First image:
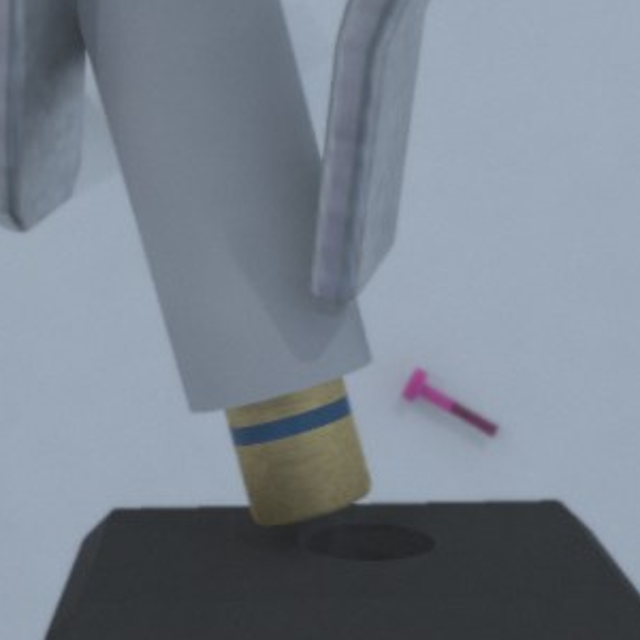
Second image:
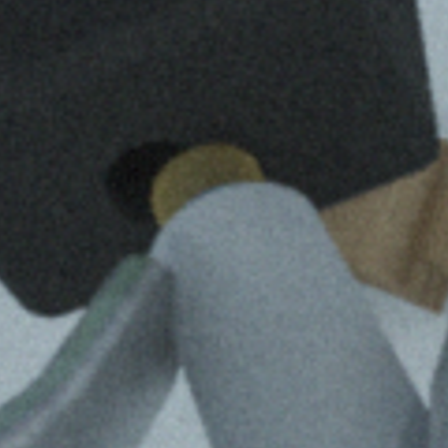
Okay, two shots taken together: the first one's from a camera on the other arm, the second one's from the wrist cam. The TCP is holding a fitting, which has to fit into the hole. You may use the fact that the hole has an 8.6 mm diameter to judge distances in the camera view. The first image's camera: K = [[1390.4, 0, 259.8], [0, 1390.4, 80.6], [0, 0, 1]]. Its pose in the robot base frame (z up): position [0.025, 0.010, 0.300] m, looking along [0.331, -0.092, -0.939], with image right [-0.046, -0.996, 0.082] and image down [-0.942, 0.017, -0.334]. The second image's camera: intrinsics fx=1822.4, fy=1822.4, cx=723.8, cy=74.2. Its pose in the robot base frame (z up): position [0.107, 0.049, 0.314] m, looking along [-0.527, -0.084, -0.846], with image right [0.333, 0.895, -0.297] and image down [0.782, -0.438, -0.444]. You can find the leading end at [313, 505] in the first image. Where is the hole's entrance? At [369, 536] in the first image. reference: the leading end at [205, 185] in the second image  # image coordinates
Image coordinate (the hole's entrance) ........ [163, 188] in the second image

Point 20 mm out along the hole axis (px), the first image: [364, 231]
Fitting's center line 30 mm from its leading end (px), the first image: [195, 67]
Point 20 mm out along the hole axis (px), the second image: [158, 379]
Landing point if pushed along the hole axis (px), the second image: [205, 167]
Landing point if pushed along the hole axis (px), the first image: [314, 539]
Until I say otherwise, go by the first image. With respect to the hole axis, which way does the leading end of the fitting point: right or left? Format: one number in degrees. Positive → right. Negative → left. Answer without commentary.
15
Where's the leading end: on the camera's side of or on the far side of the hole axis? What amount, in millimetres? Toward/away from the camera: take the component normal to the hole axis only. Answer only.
Camera's side, 0.6 mm
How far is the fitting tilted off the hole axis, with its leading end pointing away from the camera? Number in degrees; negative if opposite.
-6
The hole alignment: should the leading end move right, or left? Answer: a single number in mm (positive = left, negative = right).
-3.6
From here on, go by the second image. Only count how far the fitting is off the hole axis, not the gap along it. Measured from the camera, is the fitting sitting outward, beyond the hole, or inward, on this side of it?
Inward
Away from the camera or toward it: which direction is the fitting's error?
Toward the camera.
